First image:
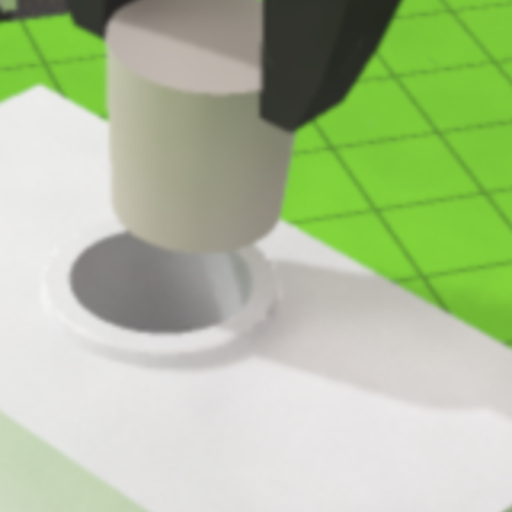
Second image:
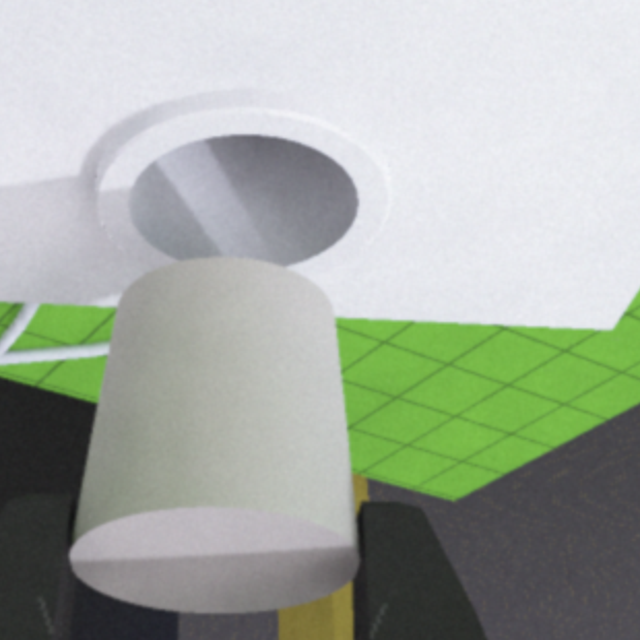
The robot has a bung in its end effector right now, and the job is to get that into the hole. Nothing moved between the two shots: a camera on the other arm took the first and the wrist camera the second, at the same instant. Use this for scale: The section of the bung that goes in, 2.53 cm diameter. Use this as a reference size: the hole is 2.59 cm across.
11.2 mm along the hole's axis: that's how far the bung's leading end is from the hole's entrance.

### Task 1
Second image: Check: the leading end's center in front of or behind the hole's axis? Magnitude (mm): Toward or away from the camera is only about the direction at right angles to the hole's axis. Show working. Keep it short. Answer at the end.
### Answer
The second image: leading end at (225, 318), hole at (244, 208)
The first image: leading end at (196, 203), hole at (161, 279)
Let g be the gap along the axis, d the offset away from the second image's camera, and s the offset to the right in the second image
s ≈ -2.0 mm
In the second image it looks 11.8 mm out along the axis: 0.81 g + 0.59 d + 0.01 s = 11.8
In the first image it looks 4.4 mm across the axis (right is positive): 0.61 d - 0.79 s = 4.4
Solving: g = 11.2 mm, d = 4.6 mm
Answer: 4.6 mm behind
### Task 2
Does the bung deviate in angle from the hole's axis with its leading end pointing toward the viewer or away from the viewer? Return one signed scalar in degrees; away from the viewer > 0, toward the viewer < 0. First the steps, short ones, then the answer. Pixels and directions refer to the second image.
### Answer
Leading end at (225, 318)
20 mm back along its center line: (218, 501)
If it were straight, that would be at (224, 501)
The difference has a component of 0.0 px away from the viewer
At about 4.23 px/mm, that's 0.0 / 4.23 = 0.0 mm
Its rear end leans asin(0.0 / 20) = 0° that way
Answer: 0
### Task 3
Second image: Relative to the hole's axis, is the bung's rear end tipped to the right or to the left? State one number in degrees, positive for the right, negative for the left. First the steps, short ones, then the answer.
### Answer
Leading end at (225, 318)
20 mm back along its center line: (218, 501)
If it were straight, that would be at (224, 501)
The difference has a component of 6.1 px to the left
At about 10.44 px/mm, that's 6.1 / 10.44 = 0.6 mm
Its rear end leans asin(0.6 / 20) = 2° that way, so its leading end points to the right
Answer: -2
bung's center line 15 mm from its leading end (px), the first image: (203, 110)
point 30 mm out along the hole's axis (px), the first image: (168, 93)
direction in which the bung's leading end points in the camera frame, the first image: [-0.08, 0.77, 0.64]
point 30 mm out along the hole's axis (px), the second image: (245, 467)
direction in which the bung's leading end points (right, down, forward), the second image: [0.00, -0.73, 0.69]
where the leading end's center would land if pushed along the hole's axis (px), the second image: (226, 232)
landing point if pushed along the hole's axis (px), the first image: (193, 270)
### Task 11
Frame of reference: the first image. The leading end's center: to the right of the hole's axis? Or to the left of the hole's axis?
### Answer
right
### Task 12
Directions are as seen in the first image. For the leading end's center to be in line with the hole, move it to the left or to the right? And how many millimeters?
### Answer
4.4 mm left
